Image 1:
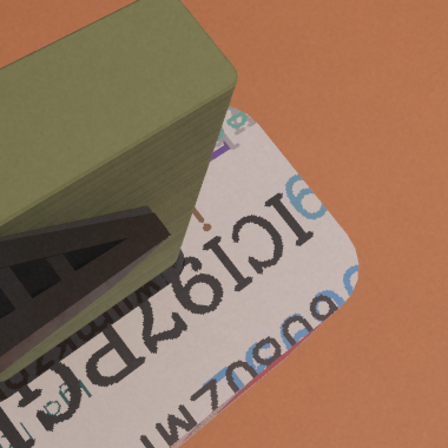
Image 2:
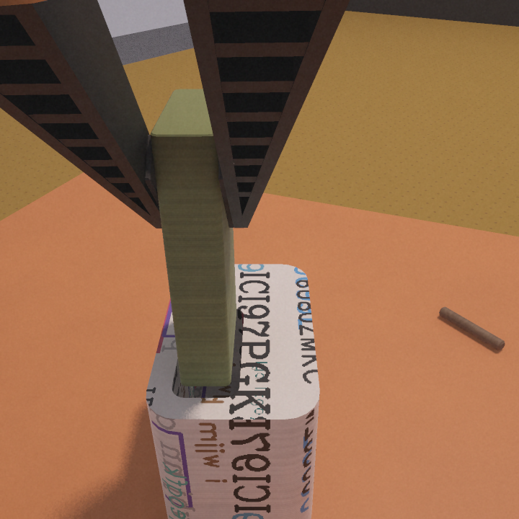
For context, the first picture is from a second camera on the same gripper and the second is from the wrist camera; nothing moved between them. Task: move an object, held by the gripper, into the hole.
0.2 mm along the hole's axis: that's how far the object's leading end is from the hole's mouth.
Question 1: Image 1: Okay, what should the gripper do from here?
It's lined up and straight, so push it straight in.
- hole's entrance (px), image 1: (63, 291)
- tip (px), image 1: (70, 286)
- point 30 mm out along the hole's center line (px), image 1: (59, 238)
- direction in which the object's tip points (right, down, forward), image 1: [-0.33, 0.42, 0.84]
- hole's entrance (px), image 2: (210, 348)
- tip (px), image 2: (210, 344)
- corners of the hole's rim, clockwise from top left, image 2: (187, 308), (244, 308), (238, 397), (169, 397)
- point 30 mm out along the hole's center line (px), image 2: (203, 264)
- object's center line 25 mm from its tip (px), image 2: (205, 276)
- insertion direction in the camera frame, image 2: [0.01, 0.84, 0.54]
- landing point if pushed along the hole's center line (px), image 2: (210, 345)
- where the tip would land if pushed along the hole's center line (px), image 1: (70, 286)
